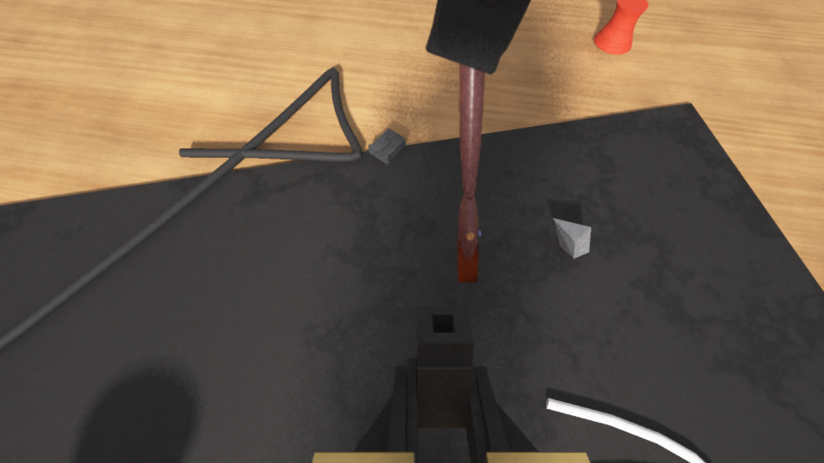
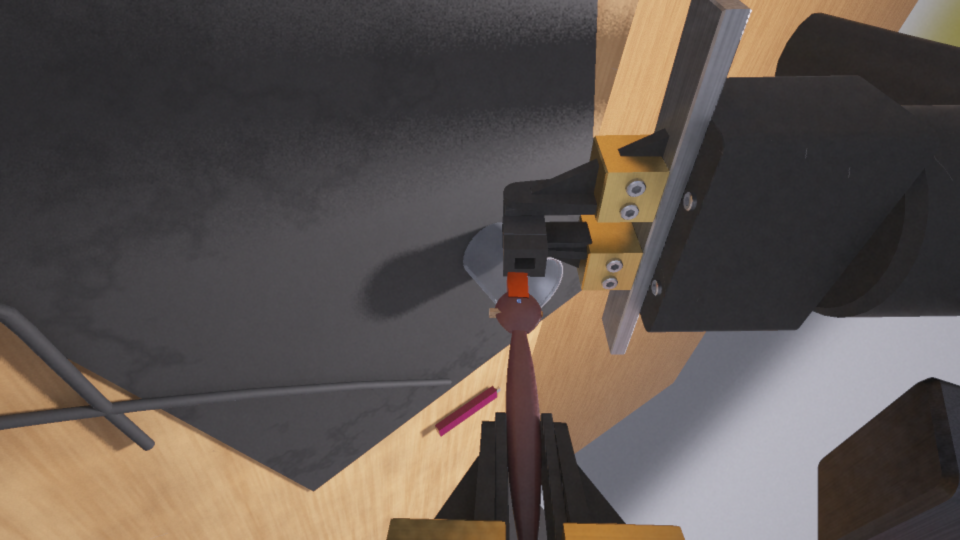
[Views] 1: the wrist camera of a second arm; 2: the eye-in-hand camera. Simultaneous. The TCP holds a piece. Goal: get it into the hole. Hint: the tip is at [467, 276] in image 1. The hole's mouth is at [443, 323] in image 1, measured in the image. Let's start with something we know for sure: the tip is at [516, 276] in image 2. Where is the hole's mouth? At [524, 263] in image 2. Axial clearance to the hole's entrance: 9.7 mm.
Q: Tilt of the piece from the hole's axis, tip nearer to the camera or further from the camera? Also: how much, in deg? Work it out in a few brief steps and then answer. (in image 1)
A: If it were straight, the piece would be seen about 59° from end-on
It's seen about 58° from end-on
Its tail end leans 59 - 58 = 1° nearer to the camera, so its tip points further from the camera
Answer: Further, 1 deg
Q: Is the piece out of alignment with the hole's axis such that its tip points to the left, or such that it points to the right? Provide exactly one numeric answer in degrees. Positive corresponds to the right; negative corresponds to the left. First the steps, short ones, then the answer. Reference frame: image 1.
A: Tip at [467, 276]
30 mm back along its center line: [470, 126]
If it were straight, that would be at [477, 125]
The difference has a component of 7.1 px to the left
At about 5.91 px/mm, that's 7.1 / 5.91 = 1.2 mm
Its tail end leans asin(1.2 / 30) = 2° that way, so its tip points to the right
Answer: 2
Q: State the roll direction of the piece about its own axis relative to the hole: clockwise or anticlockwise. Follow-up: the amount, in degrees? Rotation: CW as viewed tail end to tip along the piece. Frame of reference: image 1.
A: Clockwise, 4 deg
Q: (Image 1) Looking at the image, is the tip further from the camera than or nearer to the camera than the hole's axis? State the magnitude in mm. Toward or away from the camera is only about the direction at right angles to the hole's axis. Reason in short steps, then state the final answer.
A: Image 1: tip at [467, 276], hole at [443, 323]
Image 2: tip at [516, 276], hole at [524, 263]
Let g be the gap along the axis, d the offset away from image 1's camera, and s the offset to the right in image 1
s ≈ 4.3 mm
In image 1 it looks 9.7 mm out along the axis: 0.79 g + 0.62 d - 0.02 s = 9.7
In image 2 it looks -2.3 mm across the axis (right is positive): -0.97 d + 0.23 s = -2.3
Solving: g = 9.7 mm, d = 3.4 mm
Answer: Further, 3.4 mm
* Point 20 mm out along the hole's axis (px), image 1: [447, 236]
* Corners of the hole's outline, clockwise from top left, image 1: [432, 314], [452, 314], [455, 332], [433, 332]
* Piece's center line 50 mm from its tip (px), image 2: [525, 475]
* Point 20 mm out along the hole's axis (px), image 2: [528, 319]
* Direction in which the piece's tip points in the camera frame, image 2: [0.02, -0.74, 0.67]
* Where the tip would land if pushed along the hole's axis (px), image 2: [515, 251]
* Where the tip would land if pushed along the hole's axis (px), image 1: [464, 315]
